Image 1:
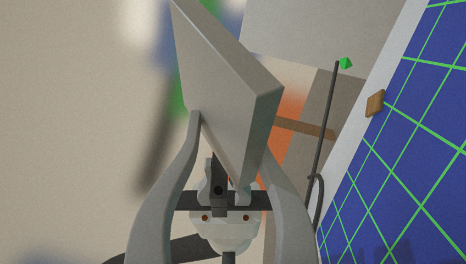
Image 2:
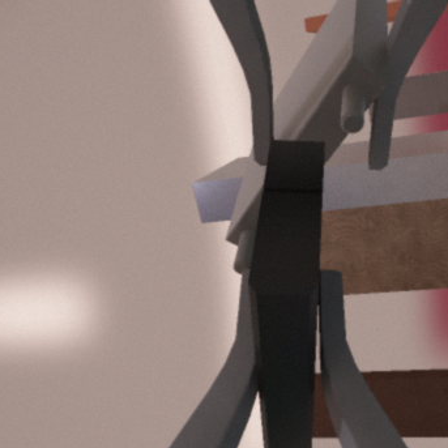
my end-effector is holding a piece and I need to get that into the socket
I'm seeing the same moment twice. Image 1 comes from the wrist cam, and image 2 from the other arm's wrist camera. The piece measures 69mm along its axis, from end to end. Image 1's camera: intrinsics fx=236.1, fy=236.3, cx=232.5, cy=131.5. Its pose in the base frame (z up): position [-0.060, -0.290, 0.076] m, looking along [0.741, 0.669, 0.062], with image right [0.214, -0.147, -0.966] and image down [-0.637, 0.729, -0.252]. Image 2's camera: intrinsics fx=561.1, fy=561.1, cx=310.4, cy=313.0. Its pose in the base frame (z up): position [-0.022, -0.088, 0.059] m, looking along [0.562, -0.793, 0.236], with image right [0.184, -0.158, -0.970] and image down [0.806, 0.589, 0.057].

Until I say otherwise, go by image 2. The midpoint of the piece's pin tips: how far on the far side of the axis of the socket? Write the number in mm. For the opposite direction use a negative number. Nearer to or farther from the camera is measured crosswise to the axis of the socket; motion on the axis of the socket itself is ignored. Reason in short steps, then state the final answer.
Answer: Image 2: leading end at [289, 206], socket at [297, 256]
Image 1: leading end at [215, 153], socket at [220, 152]
Let g be the gap along the axis, d the offset away from image 2's camera, and s the offset to the right in image 2
s ≈ -2.6 mm
In image 2 it looks 10.5 mm out along the axis: 0.69 g - 0.73 d - 0.01 s = 10.5
In image 1 it looks 0.0 mm out along the axis: 0.51 g + 0.86 d = 0.0
Solving: g = 9.3 mm, d = -5.5 mm
Answer: -5.5
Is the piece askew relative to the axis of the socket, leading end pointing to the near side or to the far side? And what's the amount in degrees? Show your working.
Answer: Leading end at [289, 206]
50 mm back along its center line: [309, 95]
If it were straight, that would be at [301, 90]
The difference has a component of 4.2 px to the far side
At about 3.5 px/mm, that's 4.2 / 3.5 = 1.2 mm
Its back end leans asin(1.2 / 50) = 1° that way, so its leading end points to the near side
Answer: 1° to the near side
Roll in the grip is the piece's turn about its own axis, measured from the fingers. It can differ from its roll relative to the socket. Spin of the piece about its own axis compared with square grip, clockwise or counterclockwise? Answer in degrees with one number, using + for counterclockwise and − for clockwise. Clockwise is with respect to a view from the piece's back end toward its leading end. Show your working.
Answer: Across its leading end, its midline runs from [281, 201] to [298, 210]
Square in the fingers, that would run from [279, 205] to [300, 206]
So it's rolled about 31° counterclockwise
Answer: 31
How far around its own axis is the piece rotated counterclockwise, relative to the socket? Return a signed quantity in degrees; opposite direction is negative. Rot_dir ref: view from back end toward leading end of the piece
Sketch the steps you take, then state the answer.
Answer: Across its leading end, its midline runs from [281, 201] to [298, 210]
Matched to the socket, that would run from [279, 205] to [300, 206]
So it's rolled about 31° counterclockwise
Answer: 31
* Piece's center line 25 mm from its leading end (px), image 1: [215, 124]
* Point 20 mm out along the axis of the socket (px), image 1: [219, 133]
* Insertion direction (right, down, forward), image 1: [-0.02, 0.58, 0.81]
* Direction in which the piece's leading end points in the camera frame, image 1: [-0.07, 0.60, 0.80]
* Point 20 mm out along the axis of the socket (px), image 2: [302, 197]
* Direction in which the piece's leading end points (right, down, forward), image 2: [-0.08, 0.73, -0.68]
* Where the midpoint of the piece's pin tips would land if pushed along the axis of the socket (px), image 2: [286, 235]
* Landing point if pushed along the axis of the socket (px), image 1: [216, 161]
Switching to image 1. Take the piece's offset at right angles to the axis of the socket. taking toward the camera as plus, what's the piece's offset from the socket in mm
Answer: +5.4 mm
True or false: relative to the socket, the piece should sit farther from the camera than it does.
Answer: True
